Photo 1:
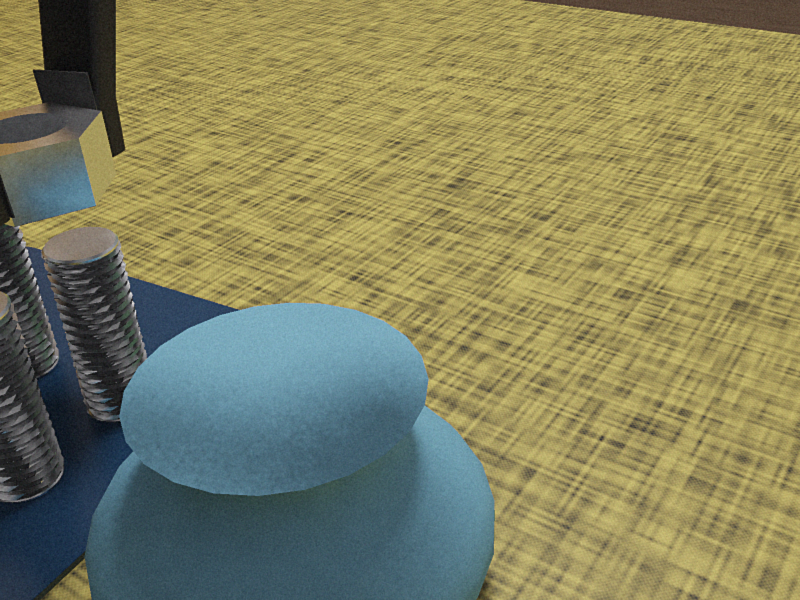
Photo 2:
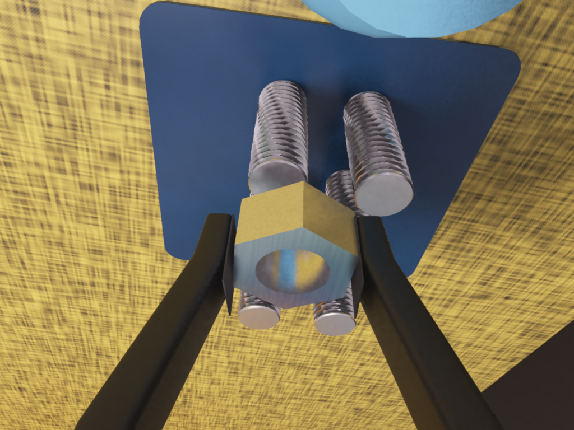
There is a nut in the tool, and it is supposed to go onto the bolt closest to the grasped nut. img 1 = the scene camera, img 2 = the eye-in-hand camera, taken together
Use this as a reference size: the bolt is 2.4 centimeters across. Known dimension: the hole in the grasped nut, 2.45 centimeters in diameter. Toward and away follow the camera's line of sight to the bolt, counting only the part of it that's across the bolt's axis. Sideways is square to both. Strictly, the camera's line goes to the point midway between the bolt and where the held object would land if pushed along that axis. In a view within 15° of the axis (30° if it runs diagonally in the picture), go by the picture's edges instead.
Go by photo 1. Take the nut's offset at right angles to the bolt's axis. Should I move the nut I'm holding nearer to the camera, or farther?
I should move it farther.
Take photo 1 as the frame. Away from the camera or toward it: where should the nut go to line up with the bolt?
Away from it
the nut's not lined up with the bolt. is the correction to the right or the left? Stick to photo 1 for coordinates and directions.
to the right
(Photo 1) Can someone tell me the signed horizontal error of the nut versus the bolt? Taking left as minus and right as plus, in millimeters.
-7 mm
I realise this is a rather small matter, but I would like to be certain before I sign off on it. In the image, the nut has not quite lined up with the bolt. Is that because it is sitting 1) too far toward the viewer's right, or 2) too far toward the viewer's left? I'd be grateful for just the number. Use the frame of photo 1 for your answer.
2
